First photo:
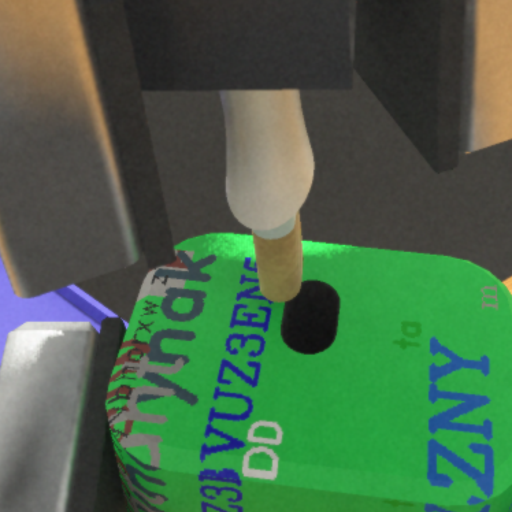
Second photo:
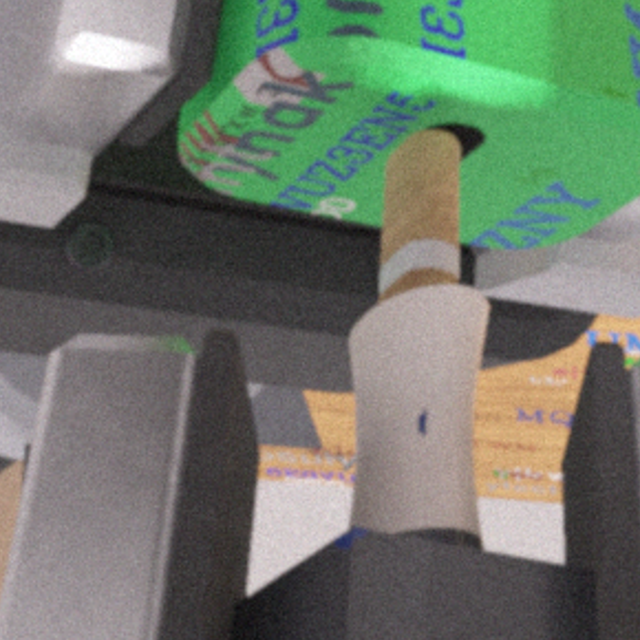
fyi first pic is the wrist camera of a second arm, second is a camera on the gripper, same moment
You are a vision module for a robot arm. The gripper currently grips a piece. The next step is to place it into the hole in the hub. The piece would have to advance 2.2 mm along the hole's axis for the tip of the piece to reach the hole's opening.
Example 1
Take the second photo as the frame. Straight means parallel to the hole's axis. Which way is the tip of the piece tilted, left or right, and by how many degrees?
Right, 3 degrees

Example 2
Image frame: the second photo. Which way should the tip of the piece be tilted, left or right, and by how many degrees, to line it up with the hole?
Left, 3 degrees

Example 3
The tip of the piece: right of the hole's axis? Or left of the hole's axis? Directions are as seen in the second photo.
Left

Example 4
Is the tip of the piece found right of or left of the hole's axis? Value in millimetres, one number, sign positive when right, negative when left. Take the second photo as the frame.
-1.3

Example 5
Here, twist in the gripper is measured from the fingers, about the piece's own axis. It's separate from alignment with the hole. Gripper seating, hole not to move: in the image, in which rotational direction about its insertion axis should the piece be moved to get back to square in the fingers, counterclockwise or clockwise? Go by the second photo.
Counterclockwise

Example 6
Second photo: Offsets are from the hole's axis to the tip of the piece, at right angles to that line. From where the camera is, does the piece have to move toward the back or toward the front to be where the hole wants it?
back

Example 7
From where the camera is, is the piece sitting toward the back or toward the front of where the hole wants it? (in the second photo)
front

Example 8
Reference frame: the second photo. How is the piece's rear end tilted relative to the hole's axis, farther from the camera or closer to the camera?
Closer

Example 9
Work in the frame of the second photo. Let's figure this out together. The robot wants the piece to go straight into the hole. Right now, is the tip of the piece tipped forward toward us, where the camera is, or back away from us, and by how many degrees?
Back away from us, 4 degrees.
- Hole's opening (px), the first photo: [310, 315]
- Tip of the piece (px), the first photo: [282, 274]
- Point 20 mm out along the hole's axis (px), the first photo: [315, 158]
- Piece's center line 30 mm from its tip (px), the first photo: [250, 2]
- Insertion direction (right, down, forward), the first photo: [-0.03, 0.81, 0.59]
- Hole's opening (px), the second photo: [439, 148]
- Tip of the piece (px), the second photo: [422, 152]
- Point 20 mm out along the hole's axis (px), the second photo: [452, 426]
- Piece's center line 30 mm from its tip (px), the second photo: [408, 615]
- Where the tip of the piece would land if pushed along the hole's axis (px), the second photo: [421, 124]
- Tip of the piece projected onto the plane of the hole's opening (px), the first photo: [282, 289]

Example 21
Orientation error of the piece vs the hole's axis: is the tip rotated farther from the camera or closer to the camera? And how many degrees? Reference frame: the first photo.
Closer, 2 degrees
